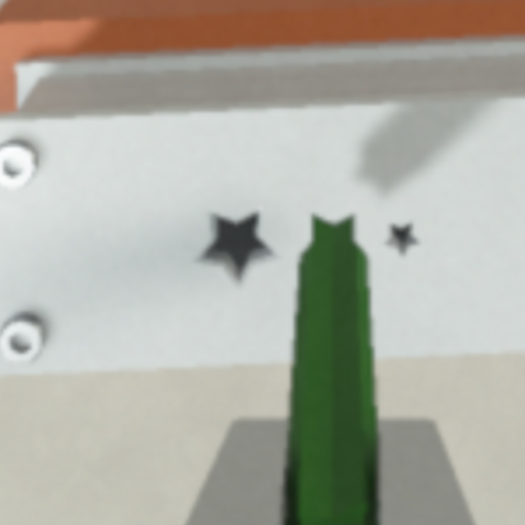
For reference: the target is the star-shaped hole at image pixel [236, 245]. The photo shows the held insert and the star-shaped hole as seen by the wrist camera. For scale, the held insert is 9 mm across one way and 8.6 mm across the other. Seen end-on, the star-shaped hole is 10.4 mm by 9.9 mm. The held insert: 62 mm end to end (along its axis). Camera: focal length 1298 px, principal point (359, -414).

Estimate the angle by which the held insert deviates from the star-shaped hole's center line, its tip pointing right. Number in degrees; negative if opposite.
0
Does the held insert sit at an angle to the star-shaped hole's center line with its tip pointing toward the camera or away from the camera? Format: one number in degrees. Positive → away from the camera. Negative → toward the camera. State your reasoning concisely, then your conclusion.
If it were straight, the held insert would be seen about 27° from end-on
It's seen about 21° from end-on
Its rear end leans 27 - 21 = 6° toward the camera, so its tip points away from the camera
Final answer: 6
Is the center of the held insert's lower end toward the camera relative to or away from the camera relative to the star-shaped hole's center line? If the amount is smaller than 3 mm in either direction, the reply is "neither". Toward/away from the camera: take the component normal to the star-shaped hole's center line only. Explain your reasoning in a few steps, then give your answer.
Tip at (333, 243), star-shaped hole at (236, 245)
Gap along the axis ≈ 10.7 mm
Pushed straight in, it lands at (335, 204)
Its miss has a component of 52.1 px toward the camera
Scale that way ≈ 7.24 px/mm
Offset = 52.1 / 7.24 = 7.2 mm
Final answer: toward
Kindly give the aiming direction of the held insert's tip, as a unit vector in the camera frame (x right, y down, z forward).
[-0.02, 0.09, 1.00]
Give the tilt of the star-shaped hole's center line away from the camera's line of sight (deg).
27
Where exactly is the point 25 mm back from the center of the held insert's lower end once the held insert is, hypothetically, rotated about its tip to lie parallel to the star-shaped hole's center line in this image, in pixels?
(329, 358)
